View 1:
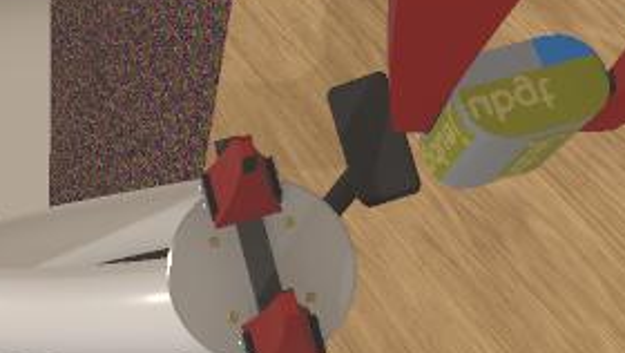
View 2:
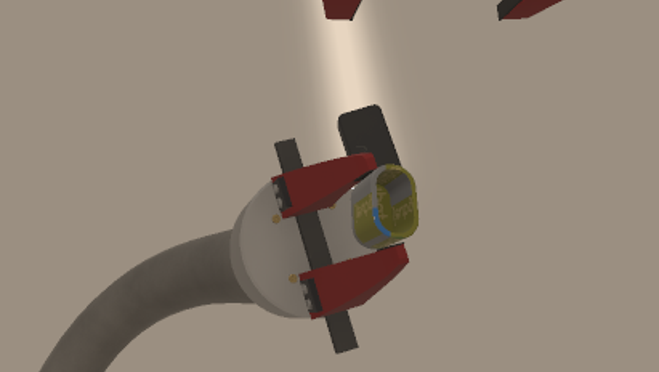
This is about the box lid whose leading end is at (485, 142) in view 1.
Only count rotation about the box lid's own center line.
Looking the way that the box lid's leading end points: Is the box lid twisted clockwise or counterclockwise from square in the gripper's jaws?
Counterclockwise
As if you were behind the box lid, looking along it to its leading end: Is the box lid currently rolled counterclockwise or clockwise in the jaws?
Counterclockwise
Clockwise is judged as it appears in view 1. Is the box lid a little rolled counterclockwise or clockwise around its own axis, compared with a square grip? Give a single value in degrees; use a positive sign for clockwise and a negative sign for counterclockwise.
-17
